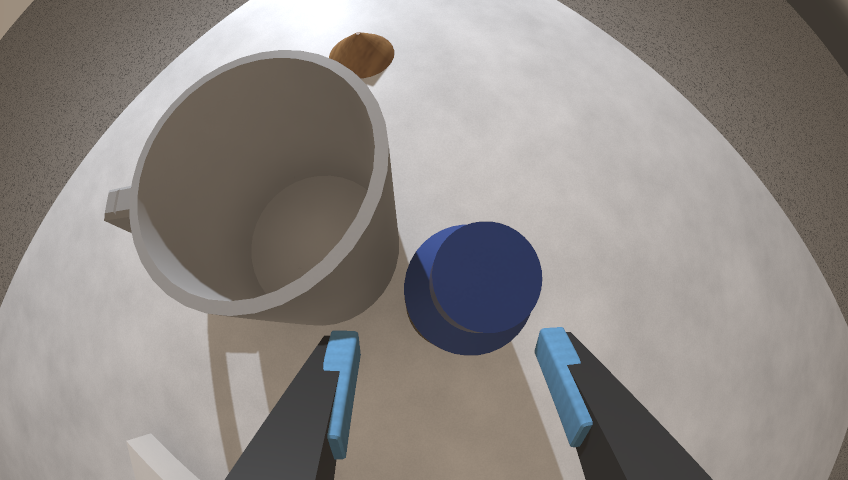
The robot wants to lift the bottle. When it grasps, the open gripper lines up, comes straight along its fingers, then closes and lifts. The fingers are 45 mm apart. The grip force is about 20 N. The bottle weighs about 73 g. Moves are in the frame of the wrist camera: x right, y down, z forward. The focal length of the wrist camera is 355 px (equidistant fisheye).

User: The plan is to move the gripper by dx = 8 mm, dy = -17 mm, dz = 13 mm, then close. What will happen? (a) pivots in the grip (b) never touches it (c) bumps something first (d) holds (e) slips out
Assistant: d

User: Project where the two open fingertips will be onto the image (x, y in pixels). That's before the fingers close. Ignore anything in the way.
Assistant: (395, 270) and (550, 269)

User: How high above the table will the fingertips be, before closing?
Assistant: 73 mm

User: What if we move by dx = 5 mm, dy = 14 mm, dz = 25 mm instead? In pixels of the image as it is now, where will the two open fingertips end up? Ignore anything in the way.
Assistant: (390, 362) and (526, 358)

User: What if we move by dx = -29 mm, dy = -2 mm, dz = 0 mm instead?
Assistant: (254, 329) and (424, 336)

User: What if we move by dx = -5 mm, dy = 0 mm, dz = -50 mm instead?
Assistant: (253, 450) and (610, 441)

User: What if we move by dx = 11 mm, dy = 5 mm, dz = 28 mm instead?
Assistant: (409, 332) and (541, 329)
